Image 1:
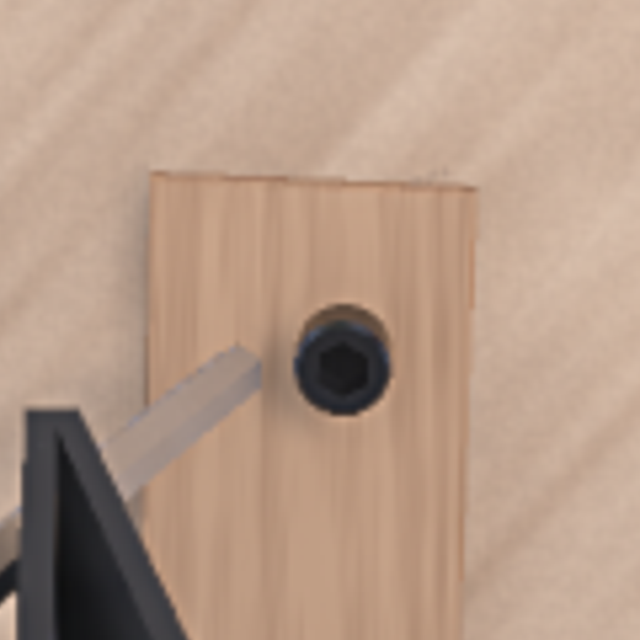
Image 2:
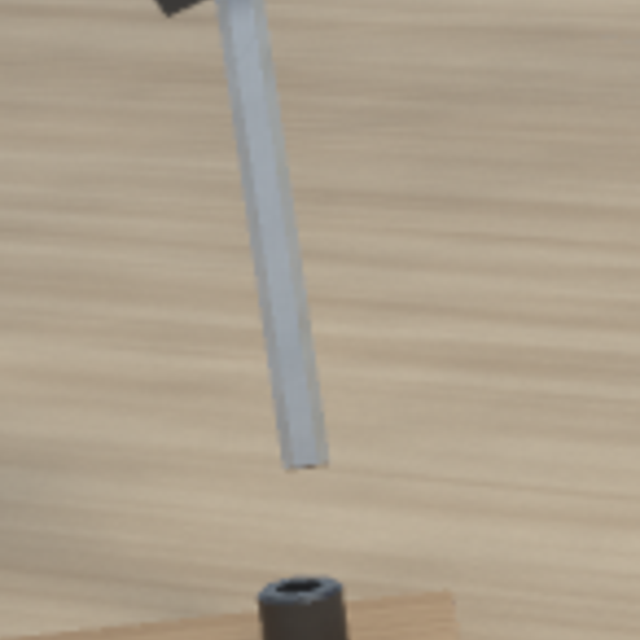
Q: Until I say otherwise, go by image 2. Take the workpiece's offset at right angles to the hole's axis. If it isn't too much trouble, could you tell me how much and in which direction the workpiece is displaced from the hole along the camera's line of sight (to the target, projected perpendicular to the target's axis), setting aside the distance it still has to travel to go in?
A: 6.8 mm away from the camera

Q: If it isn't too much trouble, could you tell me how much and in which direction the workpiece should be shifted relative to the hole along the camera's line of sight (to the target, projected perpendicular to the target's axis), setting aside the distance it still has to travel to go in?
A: 6.8 mm toward the camera

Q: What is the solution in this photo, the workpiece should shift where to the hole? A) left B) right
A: A

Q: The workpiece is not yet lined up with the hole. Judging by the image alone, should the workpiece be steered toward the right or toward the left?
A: Toward the left

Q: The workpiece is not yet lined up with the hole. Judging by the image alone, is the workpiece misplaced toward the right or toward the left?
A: Toward the right

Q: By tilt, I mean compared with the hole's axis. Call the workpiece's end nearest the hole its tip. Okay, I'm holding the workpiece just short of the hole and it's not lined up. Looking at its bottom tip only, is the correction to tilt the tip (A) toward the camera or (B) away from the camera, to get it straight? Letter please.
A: B

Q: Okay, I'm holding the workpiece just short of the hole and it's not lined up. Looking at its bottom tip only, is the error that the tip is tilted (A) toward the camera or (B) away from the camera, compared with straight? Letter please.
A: A
